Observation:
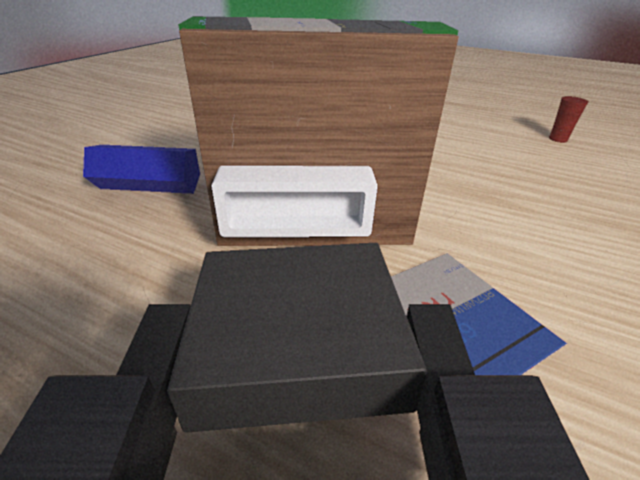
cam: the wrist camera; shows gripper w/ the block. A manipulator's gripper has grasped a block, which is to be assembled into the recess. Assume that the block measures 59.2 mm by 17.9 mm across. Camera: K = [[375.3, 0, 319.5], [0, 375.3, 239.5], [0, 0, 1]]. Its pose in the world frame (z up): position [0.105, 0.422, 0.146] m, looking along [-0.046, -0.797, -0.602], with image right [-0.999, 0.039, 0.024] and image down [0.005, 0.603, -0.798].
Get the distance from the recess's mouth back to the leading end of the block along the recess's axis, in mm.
40.1 mm
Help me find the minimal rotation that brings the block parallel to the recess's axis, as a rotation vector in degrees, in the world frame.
[-3, 0, -3]
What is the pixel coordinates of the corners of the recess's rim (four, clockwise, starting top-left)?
(223, 191), (366, 191), (362, 228), (229, 228)
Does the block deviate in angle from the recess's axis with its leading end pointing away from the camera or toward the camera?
away
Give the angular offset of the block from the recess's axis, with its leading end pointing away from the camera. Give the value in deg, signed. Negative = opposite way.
3
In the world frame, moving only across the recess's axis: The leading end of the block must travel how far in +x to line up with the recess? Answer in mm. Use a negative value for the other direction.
0.0
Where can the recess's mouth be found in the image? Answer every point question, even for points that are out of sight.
(295, 210)
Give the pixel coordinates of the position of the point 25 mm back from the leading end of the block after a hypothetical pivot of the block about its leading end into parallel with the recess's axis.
(293, 321)
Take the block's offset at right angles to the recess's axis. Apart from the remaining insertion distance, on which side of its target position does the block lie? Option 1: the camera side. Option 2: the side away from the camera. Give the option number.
1
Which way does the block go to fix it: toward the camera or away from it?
Away from the camera, 2.1 mm.
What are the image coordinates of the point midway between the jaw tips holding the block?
(300, 320)
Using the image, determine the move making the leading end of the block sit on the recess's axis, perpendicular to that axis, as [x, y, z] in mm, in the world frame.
[0.0, 0.0, -2.1]
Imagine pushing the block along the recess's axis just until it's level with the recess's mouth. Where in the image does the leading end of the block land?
(295, 206)
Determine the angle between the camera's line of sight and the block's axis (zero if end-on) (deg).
38 degrees
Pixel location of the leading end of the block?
(294, 266)
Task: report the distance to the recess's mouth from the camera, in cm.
16.7 cm
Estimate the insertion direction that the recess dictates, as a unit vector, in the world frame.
[0.00, -1.00, 0.00]
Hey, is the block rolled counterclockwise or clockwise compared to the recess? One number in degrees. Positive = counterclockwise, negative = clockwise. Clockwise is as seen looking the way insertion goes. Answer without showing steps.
1
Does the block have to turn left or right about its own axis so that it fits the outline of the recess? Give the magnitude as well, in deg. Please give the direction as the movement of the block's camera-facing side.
right, 1 degree
